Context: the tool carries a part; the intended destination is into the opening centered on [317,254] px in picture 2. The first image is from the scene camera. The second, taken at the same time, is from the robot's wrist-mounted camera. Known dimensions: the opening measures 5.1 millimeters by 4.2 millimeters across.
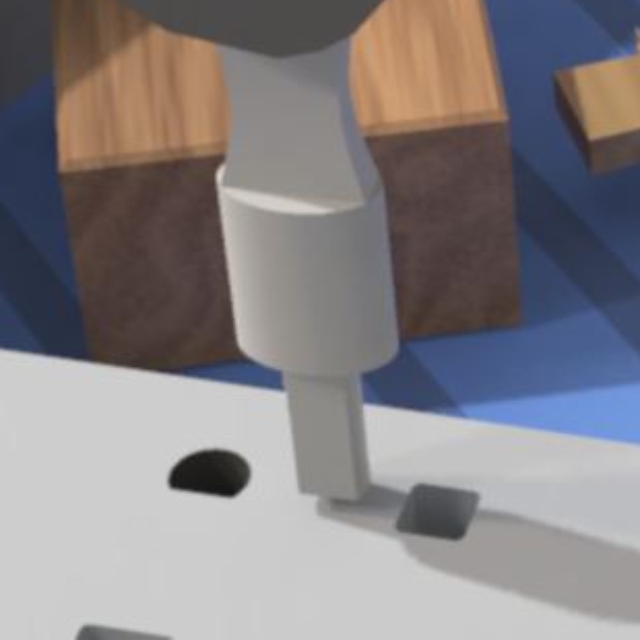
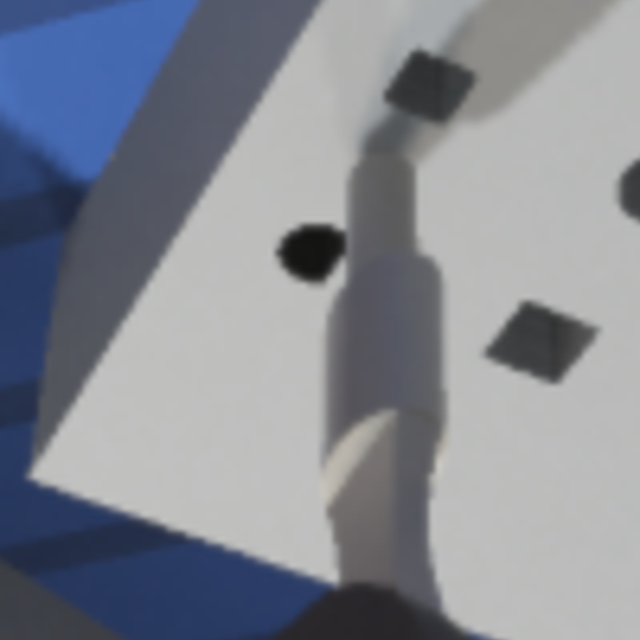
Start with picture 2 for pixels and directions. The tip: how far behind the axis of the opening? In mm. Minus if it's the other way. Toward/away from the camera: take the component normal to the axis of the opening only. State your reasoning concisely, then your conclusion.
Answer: Picture 2: tip at (384, 180), opening at (317, 254)
Picture 1: tip at (333, 483), opening at (209, 476)
Let g be the gap along the axis, d the offset away from picture 2's camera, and s the offset to the right in picture 2
s ≈ 4.1 mm
In picture 2 it looks -4.6 mm out along the axis: 0.66 g + 0.75 d - 0.02 s = -4.6
In picture 1 it looks 7.3 mm across the axis (right is positive): -1.0 d + 0.02 s = 7.3
Solving: g = 1.4 mm, d = -7.2 mm
So: -7.2
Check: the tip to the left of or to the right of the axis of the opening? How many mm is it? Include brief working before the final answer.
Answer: Tip at (384, 180), opening at (317, 254)
Gap along the axis ≈ 1.4 mm
Pushed straight in, it lands at (384, 165)
Its miss has a component of 65.4 px to the right
Scale that way ≈ 16.13 px/mm
Offset = 65.4 / 16.13 = 4.1 mm
So: 4.1 mm right
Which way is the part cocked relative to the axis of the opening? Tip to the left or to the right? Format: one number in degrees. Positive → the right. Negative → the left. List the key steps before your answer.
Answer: Tip at (384, 180)
30 mm back along its center line: (382, 554)
If it were straight, that would be at (382, 554)
The difference has a component of 0.0 px to the left
At about 19.28 px/mm, that's 0.0 / 19.28 = 0.0 mm
Its rear end leans asin(0.0 / 30) = 0° that way
So: 0
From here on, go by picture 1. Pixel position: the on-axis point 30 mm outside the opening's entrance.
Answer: (155, 91)
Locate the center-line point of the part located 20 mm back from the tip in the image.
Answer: (305, 231)
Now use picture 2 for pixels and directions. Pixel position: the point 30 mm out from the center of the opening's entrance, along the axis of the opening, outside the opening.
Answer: (305, 621)
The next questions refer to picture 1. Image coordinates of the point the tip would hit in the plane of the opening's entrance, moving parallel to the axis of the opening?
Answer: (335, 500)
